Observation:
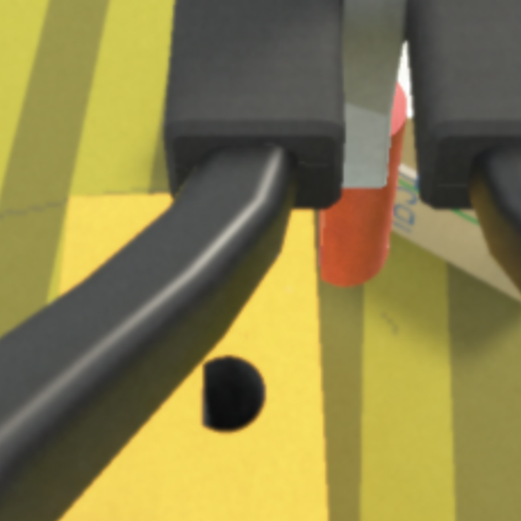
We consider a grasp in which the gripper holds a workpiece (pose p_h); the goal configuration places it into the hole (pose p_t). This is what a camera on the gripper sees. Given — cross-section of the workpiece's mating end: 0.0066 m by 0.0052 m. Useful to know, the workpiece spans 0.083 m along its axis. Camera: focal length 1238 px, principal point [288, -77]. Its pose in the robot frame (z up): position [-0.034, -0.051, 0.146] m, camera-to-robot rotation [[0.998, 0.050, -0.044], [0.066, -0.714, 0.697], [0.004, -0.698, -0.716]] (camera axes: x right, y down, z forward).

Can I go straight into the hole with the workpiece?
Not yet. Move the workpiece 10.0 mm left and 1.7 mm away from the camera. Then guide it straight in.
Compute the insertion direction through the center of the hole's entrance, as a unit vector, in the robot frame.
[0.00, 0.00, -1.00]
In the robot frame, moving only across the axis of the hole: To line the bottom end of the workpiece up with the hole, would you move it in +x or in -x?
-x
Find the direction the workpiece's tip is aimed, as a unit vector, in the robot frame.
[-0.01, 0.01, -1.00]
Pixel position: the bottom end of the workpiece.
[343, 256]
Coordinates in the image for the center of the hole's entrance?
[226, 393]
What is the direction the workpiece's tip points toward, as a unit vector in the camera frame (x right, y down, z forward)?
[-0.01, 0.69, 0.72]
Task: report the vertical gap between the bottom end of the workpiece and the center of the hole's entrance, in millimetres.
28.5
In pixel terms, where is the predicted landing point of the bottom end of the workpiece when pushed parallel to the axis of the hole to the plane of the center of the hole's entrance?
[332, 410]
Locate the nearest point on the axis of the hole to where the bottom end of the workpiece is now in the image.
[215, 237]
